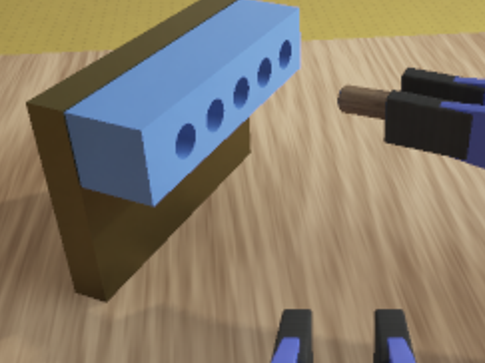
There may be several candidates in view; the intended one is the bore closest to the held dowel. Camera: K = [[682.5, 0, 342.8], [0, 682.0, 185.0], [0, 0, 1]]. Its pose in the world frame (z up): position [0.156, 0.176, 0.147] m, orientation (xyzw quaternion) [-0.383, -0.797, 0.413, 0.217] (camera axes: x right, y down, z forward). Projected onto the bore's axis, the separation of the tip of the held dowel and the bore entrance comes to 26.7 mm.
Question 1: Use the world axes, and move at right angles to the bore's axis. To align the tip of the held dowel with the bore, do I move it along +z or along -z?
+z
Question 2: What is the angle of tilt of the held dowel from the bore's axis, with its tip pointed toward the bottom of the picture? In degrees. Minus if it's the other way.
1.9
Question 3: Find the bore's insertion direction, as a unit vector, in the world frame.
[0.29, -0.96, 0.00]
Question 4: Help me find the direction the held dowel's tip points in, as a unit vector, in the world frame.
[0.26, -0.97, -0.06]
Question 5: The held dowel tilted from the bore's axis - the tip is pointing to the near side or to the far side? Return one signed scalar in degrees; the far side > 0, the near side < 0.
3.2
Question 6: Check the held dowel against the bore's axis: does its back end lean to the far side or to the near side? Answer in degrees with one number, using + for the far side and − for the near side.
-3.2
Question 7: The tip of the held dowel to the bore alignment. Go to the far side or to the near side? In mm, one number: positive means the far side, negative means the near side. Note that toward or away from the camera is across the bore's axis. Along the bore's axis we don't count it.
-1.9
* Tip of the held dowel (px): (341, 98)
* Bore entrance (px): (264, 72)
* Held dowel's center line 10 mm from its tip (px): (371, 103)
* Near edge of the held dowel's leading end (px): (337, 97)
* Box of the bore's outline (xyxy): [257, 57, 271, 88]
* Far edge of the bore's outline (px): (270, 74)
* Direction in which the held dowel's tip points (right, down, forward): [-0.92, -0.20, 0.34]
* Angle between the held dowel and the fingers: 3.7 degrees
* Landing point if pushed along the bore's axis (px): (265, 82)
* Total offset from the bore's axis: 3.6 mm
